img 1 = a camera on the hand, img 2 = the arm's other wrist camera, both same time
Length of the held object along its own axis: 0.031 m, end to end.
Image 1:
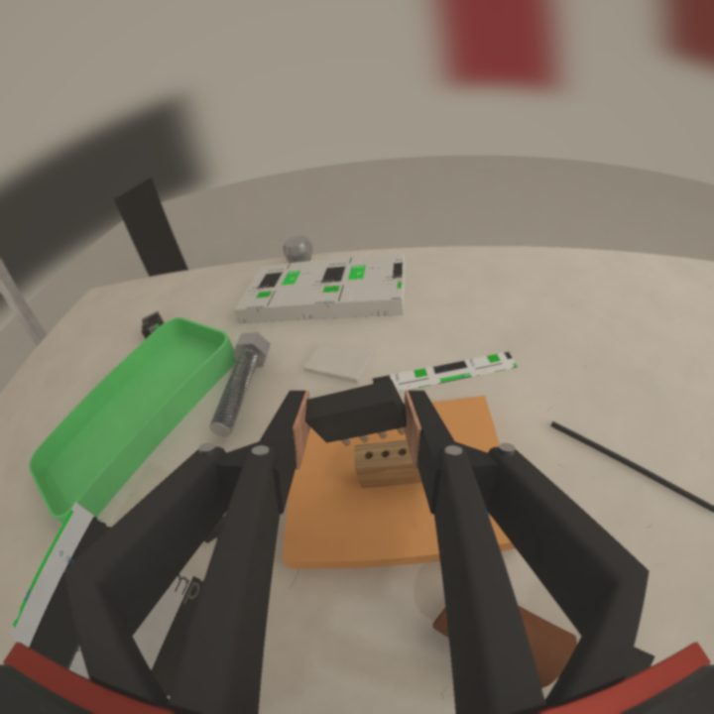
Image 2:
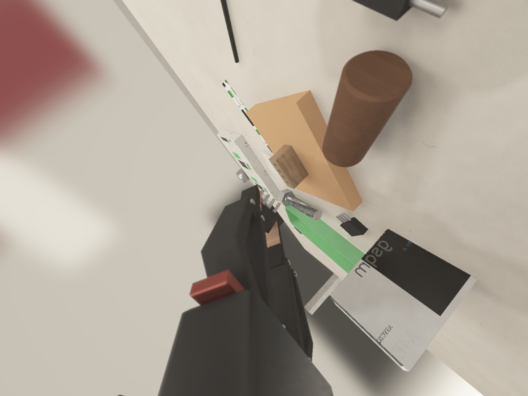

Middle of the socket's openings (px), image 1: (393,452)
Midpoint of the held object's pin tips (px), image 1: (374,437)
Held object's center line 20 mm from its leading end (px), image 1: (358,415)
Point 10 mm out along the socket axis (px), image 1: (391,441)
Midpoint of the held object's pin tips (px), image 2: (271,196)
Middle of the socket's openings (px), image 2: (281,174)
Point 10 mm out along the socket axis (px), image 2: (274,181)
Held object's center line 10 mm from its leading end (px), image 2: (266,205)
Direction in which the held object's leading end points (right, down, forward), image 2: [0.52, -0.84, 0.17]
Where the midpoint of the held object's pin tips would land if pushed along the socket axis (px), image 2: (288,180)
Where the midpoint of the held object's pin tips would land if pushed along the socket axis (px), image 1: (379,464)
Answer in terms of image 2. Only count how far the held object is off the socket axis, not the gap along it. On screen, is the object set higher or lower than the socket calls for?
lower
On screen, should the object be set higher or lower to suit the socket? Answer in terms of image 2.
higher
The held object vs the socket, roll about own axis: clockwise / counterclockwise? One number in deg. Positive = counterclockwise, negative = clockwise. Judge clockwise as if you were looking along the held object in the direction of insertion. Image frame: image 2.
0
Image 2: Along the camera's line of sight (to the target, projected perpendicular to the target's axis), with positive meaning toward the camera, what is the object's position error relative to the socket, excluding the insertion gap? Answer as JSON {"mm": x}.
{"mm": 1.6}
